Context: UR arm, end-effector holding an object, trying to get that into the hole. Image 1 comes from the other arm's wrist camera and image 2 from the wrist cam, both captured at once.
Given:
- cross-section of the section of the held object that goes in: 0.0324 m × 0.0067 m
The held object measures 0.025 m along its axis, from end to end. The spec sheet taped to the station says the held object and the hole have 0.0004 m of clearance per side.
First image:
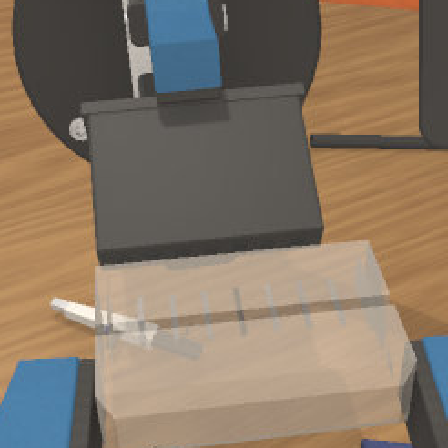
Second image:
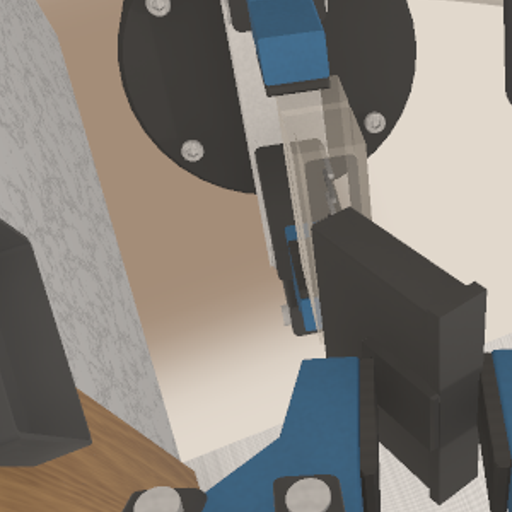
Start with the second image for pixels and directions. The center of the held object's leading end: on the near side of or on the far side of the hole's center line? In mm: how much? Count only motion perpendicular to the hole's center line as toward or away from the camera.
far side, 1.7 mm
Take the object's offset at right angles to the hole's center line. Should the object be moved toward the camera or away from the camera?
toward the camera
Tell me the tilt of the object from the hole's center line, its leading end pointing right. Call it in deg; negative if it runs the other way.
-26.5
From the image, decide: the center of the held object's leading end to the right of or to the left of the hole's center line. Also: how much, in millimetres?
left, 2.5 mm
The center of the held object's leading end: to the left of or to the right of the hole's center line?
left
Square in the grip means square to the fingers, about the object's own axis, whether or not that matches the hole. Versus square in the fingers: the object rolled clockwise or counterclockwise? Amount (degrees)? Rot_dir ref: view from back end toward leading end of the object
counterclockwise, 0.3 degrees
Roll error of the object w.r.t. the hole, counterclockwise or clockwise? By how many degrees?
clockwise, 1.2 degrees
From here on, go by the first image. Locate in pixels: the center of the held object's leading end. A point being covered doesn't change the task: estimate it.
[211, 250]
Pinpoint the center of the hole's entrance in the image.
[234, 282]
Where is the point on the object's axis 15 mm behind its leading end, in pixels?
[200, 160]
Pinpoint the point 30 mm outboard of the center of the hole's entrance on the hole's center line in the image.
[210, 161]
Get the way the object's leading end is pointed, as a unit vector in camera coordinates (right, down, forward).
[0.13, 0.90, -0.41]
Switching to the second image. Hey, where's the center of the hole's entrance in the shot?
[341, 252]
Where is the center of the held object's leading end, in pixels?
[339, 308]
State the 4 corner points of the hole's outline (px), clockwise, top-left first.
[303, 161], [356, 153], [372, 328], [327, 337]
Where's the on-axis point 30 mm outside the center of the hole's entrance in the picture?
[385, 397]
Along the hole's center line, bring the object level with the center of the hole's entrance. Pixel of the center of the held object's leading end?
[327, 265]
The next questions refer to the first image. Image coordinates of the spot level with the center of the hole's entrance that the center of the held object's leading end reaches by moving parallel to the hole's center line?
[219, 296]
